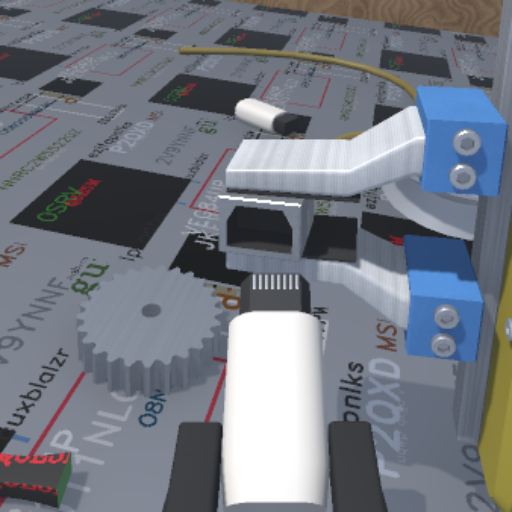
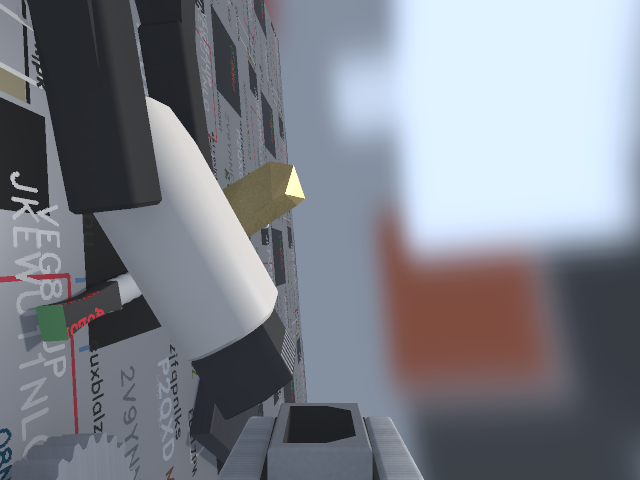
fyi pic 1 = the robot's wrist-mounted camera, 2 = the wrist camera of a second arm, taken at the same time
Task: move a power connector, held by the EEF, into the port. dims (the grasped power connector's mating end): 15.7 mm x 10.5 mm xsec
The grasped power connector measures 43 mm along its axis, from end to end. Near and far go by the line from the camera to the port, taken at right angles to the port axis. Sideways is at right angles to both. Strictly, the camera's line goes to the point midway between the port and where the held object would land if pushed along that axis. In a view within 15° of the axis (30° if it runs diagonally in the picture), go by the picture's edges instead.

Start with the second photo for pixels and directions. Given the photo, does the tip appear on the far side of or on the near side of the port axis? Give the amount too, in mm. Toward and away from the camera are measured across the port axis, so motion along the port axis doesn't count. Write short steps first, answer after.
The second photo: tip at (265, 377), port at (319, 422)
The first photo: tip at (275, 284), port at (258, 229)
Let g be the gap along the axis, d the offset away from the second photo's camera, and s the offset to the right in the second photo
s ≈ -8.9 mm
In the second photo it looks 6.4 mm out along the axis: 0.94 g + 0.34 d + 0.02 s = 6.4
In the first photo it looks 9.0 mm across the axis (right is positive): -0.89 d - 0.45 s = 9.0
Solving: g = 9.0 mm, d = -5.6 mm
So: Near side, 5.6 mm
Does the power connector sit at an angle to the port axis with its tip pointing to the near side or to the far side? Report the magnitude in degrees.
Far side, 11°
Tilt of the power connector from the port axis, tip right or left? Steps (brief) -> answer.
Tip at (265, 377)
30 mm back along its center line: (167, 208)
If it were straight, that would be at (267, 188)
The difference has a component of 93.3 px left
At about 6.57 px/mm, that's 93.3 / 6.57 = 14.2 mm
Its tail end leans asin(14.2 / 30) = 28° that way, so its tip points right
So: Right
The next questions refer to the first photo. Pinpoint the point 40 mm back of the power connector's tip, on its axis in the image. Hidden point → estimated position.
(275, 489)
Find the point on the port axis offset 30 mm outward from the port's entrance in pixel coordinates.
(222, 303)
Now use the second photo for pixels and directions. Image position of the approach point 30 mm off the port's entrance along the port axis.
(319, 246)
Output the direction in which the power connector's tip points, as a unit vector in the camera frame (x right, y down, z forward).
[0.46, 0.88, 0.14]
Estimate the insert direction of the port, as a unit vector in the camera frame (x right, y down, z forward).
[0.00, 1.00, -0.06]
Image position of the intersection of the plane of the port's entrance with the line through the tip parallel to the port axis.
(265, 437)
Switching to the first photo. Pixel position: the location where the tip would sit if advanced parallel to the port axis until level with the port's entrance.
(283, 263)
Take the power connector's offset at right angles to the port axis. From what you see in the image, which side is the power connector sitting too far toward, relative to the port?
The right
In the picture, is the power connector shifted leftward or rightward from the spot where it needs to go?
It's shifted rightward.
